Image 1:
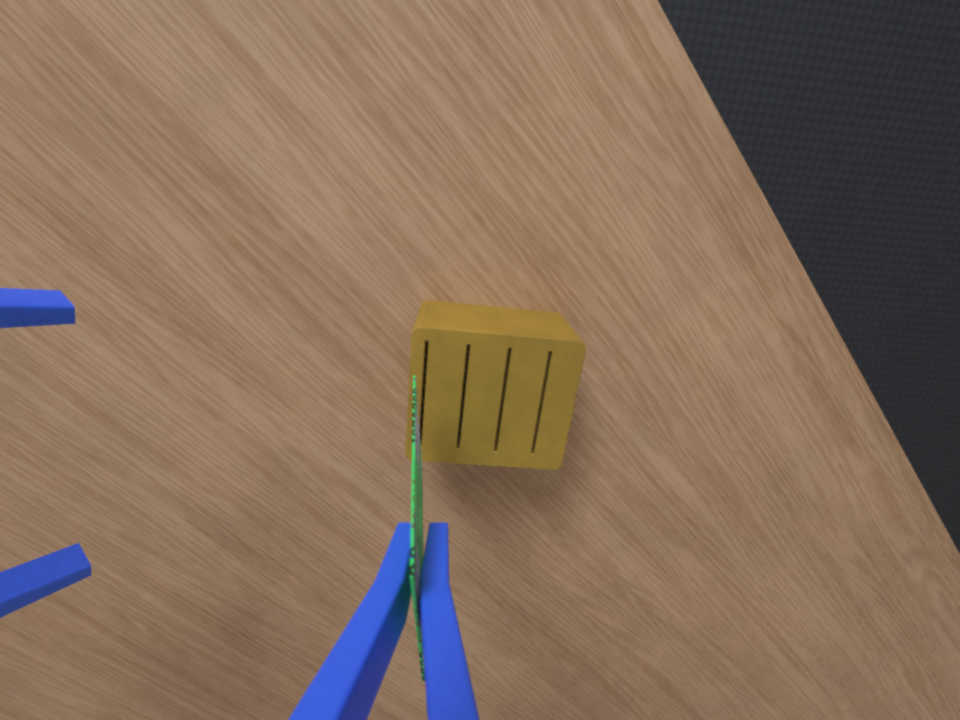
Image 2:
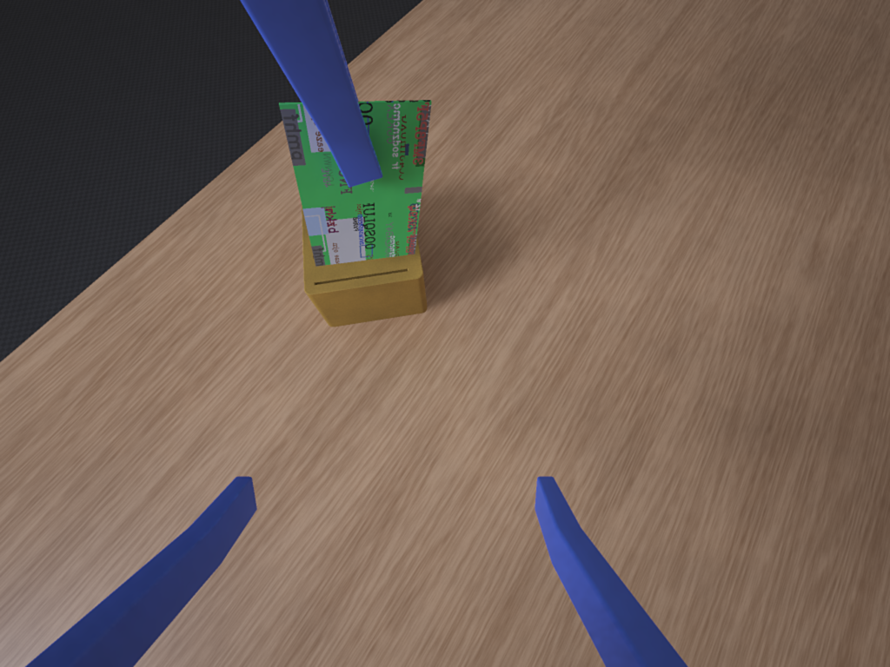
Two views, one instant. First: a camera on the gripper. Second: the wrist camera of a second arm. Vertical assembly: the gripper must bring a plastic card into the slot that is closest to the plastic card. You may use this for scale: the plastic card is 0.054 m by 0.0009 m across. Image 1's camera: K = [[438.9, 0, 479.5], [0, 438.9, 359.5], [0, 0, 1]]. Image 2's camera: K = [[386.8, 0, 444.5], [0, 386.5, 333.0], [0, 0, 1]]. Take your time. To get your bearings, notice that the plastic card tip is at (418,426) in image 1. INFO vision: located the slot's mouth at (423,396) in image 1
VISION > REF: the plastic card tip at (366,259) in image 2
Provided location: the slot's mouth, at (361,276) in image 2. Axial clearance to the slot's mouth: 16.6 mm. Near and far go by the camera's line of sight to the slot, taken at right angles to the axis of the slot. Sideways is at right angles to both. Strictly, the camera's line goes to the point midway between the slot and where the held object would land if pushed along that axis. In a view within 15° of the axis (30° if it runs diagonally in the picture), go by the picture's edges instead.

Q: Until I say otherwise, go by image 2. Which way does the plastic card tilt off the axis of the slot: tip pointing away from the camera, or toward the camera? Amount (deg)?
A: toward, 3°
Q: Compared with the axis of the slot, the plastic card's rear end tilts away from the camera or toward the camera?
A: away
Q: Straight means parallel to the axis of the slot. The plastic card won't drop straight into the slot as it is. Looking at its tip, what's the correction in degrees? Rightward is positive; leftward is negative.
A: +11°
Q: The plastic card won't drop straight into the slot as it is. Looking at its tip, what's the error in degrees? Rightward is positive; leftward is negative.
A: -11°
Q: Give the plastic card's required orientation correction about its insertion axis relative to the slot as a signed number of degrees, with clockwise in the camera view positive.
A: 6°
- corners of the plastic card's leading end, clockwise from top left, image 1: (413,377), (415,377), (422,468), (420,468)
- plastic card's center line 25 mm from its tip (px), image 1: (418,468)
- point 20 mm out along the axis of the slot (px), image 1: (419,417)
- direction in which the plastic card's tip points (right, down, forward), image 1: [-0.12, -0.53, 0.84]
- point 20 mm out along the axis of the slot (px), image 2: (353,257)
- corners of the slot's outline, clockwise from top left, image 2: (316,282), (406,268), (406,270), (316,284)
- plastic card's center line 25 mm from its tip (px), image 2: (365,226)
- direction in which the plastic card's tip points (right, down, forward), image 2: [-0.14, 0.49, 0.86]
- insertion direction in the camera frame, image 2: [0.01, 0.39, 0.92]
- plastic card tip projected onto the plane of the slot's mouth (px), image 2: (372,275)
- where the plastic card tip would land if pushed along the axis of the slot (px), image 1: (421,408)
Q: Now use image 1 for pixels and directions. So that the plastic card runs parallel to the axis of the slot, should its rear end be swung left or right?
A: left
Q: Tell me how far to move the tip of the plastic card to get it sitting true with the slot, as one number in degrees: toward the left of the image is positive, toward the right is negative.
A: -6°
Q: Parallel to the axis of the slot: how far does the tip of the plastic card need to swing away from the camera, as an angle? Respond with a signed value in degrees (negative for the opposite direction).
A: 9
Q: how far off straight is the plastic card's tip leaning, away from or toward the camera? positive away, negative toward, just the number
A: -9°
